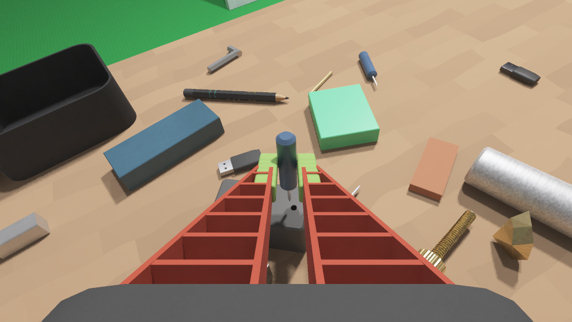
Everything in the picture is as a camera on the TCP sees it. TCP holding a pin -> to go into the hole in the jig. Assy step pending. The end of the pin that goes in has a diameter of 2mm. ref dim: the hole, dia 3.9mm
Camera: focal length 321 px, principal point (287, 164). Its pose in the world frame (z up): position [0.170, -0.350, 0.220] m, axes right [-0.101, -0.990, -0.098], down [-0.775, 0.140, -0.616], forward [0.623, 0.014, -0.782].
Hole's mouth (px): (293, 207)
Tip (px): (289, 201)
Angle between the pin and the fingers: 66 degrees
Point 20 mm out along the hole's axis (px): (291, 191)
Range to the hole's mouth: 21.4 cm
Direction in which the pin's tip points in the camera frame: [0.04, 0.68, 0.73]
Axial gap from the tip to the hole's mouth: 7.3 mm
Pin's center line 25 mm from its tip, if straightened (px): (285, 178)
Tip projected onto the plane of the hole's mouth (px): (290, 207)
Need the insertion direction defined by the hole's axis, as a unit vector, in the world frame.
[0.00, 0.00, -1.00]
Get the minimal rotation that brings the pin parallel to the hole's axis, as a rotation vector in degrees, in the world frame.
[-4, -4, 0]
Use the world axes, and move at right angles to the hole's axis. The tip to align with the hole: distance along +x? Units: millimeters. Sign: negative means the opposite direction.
-0.7
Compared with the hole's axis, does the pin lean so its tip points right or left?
Left
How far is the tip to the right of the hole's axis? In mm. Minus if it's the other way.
-1.9
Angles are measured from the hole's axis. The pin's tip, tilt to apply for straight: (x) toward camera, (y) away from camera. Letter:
y
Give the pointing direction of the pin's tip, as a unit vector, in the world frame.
[-0.07, 0.06, -1.00]
